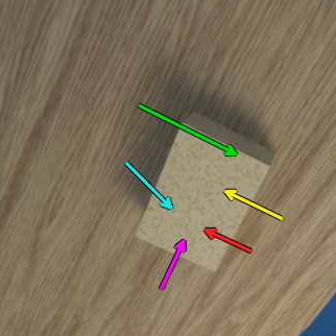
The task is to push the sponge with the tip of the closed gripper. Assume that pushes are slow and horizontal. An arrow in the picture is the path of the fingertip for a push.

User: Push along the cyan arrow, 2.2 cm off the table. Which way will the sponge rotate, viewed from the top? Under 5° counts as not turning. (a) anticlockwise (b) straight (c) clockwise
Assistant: a
